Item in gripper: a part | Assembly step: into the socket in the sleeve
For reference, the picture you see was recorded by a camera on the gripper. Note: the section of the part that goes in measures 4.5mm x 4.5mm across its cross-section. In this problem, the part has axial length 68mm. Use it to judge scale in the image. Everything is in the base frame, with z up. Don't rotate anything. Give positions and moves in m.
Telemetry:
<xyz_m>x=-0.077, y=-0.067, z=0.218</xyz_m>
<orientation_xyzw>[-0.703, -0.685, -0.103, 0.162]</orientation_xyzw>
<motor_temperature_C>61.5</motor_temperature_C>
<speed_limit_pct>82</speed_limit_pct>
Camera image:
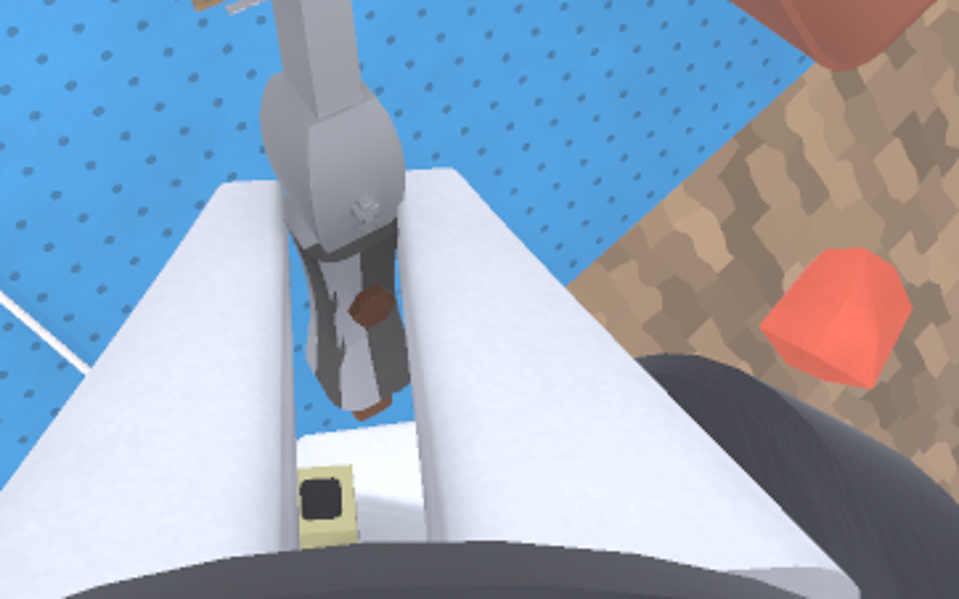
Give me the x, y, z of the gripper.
x=-0.077, y=-0.067, z=0.218
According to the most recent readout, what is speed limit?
82%
